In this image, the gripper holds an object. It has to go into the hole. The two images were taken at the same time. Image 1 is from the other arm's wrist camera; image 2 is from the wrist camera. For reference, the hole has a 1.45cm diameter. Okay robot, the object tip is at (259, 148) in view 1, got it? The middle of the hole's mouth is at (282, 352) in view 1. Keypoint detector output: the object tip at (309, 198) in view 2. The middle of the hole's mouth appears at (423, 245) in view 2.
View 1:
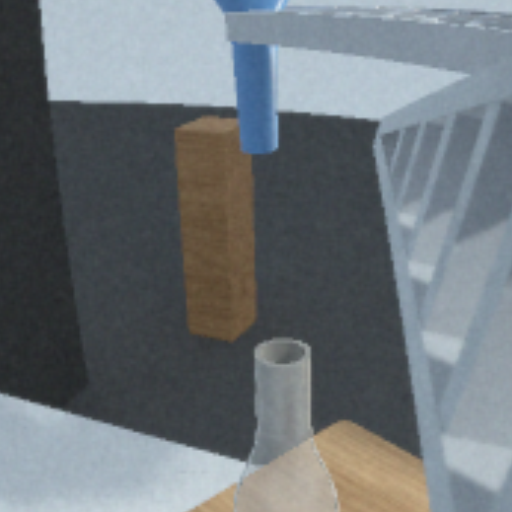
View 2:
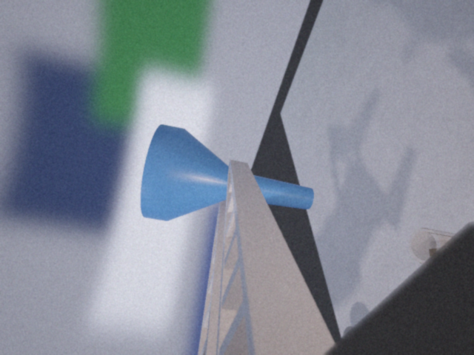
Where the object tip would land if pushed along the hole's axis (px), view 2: (422, 219)
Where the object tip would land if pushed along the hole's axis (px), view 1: (263, 335)

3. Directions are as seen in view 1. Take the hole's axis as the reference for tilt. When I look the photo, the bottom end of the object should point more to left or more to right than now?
left

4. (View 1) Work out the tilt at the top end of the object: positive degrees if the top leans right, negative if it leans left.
-2°
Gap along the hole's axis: 0.0637 m
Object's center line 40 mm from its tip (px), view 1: (253, 16)
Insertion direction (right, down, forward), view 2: [0.97, 0.18, 0.13]
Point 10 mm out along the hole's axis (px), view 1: (282, 324)
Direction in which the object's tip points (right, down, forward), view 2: [0.98, 0.18, 0.10]

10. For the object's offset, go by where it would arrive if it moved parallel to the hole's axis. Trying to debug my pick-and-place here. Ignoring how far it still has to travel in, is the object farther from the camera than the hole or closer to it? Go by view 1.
Farther

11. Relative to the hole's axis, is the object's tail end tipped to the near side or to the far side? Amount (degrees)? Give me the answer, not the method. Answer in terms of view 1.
Near side, 1 deg
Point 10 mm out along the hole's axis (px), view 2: (406, 242)
